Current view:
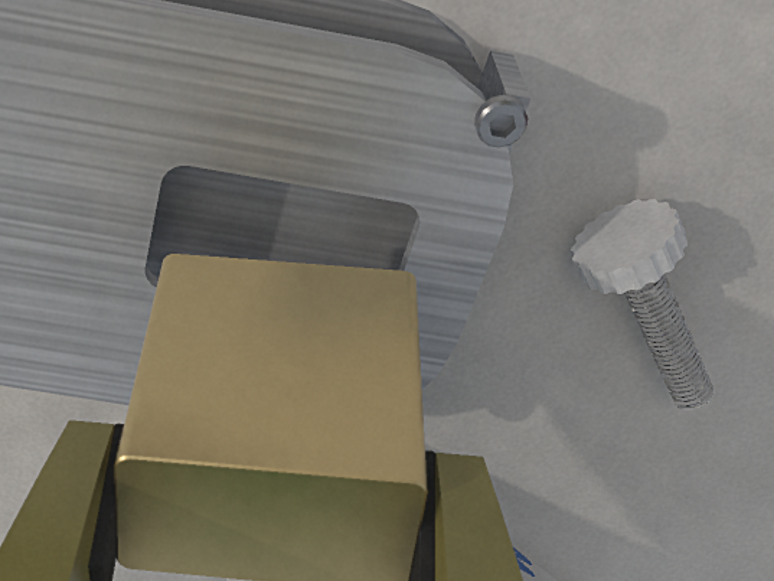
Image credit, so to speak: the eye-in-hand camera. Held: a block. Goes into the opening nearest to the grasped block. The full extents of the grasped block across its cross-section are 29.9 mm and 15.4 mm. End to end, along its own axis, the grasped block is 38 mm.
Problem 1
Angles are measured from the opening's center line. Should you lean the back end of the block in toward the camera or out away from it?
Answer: away
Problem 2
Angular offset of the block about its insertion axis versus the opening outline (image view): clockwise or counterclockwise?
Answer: counterclockwise
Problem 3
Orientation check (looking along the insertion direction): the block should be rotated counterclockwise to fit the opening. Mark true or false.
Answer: False
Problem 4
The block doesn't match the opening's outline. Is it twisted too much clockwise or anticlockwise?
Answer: anticlockwise
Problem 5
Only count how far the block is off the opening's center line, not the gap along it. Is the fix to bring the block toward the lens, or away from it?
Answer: Toward the lens, 1.5 mm.
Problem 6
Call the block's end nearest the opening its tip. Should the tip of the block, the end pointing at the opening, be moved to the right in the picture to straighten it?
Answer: No
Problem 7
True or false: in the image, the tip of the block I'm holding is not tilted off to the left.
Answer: True
